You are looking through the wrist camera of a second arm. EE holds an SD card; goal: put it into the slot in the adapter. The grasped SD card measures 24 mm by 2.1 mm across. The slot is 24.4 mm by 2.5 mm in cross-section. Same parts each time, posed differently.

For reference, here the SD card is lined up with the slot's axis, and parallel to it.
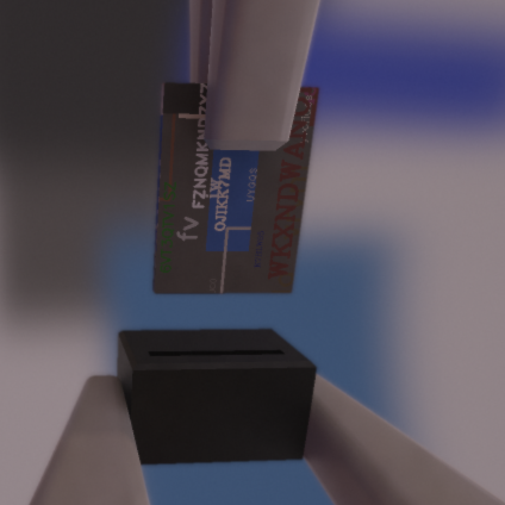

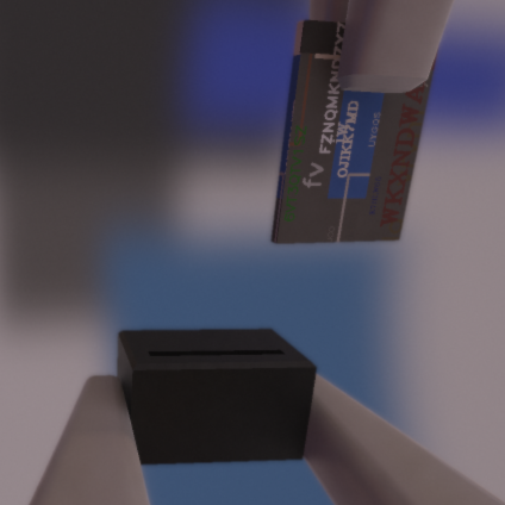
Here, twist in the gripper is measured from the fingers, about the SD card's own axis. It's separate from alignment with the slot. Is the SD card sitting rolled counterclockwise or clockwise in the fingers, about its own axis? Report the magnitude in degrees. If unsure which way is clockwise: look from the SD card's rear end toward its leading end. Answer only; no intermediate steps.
counterclockwise, 10°
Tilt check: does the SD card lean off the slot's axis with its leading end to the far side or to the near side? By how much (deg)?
far side, 1°
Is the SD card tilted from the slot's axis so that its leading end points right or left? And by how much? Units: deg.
0°
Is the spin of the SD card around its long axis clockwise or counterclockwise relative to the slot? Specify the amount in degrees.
counterclockwise, 10°
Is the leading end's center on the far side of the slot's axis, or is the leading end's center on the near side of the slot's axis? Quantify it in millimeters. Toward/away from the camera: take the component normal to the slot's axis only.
far side, 7.8 mm
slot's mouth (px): [216, 352]

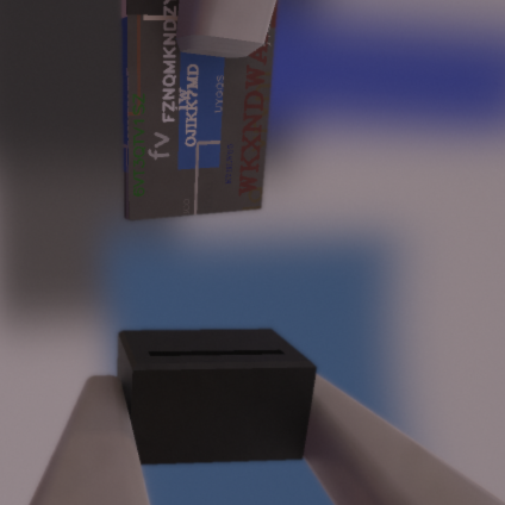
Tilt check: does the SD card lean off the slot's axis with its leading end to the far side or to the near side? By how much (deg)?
far side, 3°
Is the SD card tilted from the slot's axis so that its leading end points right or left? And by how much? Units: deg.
right, 2°
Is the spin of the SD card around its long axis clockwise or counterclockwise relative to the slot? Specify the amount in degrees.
counterclockwise, 14°
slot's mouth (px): [216, 352]
